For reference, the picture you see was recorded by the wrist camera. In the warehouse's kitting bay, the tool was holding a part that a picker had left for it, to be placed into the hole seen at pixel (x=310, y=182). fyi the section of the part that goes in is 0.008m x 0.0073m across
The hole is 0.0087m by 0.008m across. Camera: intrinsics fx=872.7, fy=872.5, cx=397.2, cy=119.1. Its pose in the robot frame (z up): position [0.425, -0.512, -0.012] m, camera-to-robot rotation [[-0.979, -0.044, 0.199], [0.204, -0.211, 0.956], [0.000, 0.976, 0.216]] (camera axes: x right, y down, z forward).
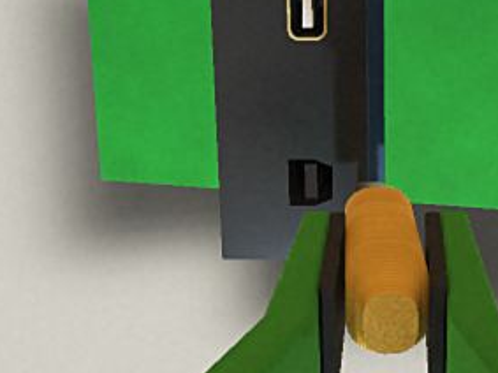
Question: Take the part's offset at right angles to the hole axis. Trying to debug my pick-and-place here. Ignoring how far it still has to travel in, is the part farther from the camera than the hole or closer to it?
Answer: Farther

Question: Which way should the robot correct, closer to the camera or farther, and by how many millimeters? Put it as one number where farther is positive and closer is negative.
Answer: -0.6 mm

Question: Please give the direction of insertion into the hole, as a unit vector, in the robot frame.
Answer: [0.20, 0.98, 0.00]

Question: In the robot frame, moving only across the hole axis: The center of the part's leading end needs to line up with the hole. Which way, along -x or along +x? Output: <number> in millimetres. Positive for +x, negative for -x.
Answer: +11.5

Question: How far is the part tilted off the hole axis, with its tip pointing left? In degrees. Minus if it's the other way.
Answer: +3

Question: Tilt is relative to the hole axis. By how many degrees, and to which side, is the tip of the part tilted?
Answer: 3° to the left

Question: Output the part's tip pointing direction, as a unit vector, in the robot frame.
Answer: [0.27, 0.96, 0.00]

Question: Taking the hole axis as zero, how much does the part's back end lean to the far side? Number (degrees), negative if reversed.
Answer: -1

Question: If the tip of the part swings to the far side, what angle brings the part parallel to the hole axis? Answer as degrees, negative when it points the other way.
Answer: -1

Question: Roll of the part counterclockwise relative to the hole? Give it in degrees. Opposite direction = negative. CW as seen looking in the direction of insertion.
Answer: 0

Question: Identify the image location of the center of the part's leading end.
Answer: (375, 202)

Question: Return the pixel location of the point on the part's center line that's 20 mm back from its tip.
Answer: (380, 241)

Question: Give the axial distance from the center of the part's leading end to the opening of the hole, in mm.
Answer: 2.2

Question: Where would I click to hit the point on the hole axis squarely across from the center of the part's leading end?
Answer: (309, 186)

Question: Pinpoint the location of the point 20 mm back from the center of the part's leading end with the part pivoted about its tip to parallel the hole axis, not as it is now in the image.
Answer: (372, 242)

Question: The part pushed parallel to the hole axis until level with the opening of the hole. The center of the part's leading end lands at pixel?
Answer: (375, 199)
